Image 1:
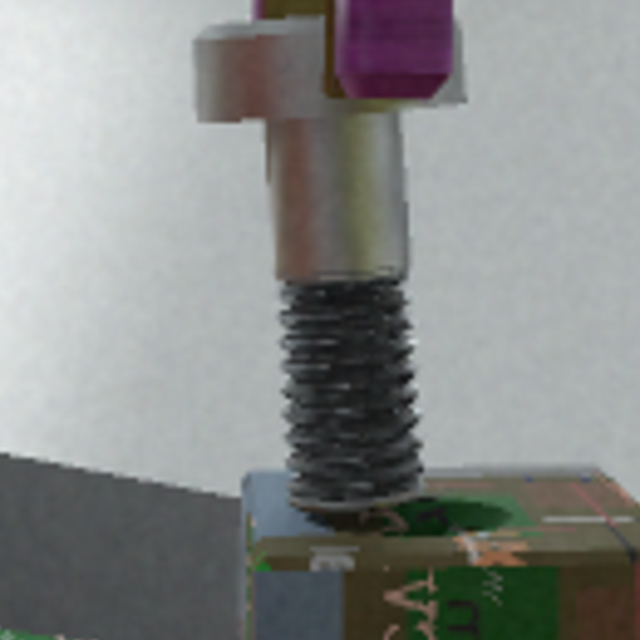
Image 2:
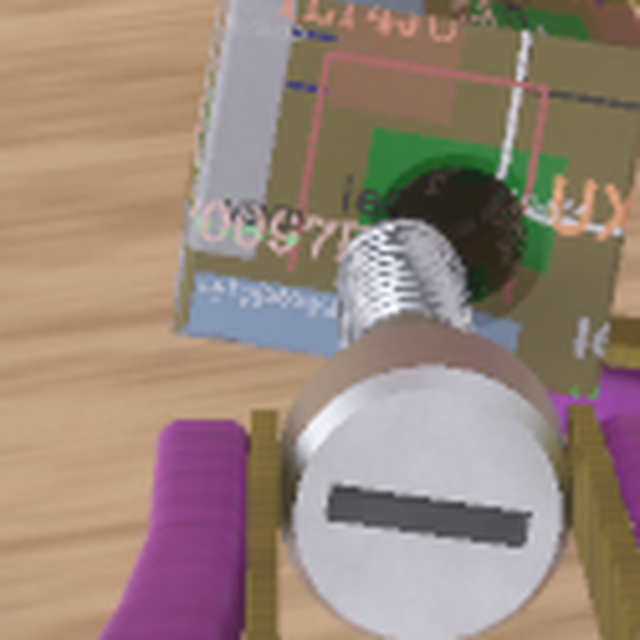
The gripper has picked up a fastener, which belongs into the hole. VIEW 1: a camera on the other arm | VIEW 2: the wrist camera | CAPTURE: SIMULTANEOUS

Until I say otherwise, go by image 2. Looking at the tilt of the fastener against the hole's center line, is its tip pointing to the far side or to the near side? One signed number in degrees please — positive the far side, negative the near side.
-4
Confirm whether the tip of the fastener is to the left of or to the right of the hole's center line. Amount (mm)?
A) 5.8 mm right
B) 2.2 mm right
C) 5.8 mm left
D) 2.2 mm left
C
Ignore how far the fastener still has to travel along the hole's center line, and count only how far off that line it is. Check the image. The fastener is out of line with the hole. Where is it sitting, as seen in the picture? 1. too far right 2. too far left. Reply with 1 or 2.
2
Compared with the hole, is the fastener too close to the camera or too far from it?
Too far
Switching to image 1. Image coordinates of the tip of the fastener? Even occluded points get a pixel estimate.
(357, 499)
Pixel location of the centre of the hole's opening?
(410, 516)
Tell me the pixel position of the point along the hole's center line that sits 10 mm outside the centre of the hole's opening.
(410, 387)
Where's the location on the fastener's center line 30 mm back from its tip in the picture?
(333, 129)
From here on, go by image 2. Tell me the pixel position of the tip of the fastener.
(399, 277)
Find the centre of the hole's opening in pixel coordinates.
(457, 242)
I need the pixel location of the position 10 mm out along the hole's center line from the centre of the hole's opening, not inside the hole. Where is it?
(466, 284)
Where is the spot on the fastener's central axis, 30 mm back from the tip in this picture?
(420, 450)
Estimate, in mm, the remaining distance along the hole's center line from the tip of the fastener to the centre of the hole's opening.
0.5 mm
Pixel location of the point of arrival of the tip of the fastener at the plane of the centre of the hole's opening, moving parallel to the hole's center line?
(399, 275)
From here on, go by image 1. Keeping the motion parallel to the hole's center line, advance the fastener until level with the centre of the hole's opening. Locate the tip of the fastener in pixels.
(357, 506)
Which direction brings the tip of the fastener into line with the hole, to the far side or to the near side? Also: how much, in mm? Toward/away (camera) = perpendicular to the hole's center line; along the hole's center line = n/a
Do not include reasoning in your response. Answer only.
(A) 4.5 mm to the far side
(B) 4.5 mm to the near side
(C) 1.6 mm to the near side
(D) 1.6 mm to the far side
B
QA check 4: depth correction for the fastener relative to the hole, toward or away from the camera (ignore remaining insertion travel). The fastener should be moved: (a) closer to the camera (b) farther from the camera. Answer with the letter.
a
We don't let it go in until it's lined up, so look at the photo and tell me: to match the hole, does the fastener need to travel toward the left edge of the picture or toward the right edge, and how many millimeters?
Toward the right edge, 4.3 mm
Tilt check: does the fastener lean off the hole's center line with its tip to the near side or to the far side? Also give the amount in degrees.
far side, 1 deg
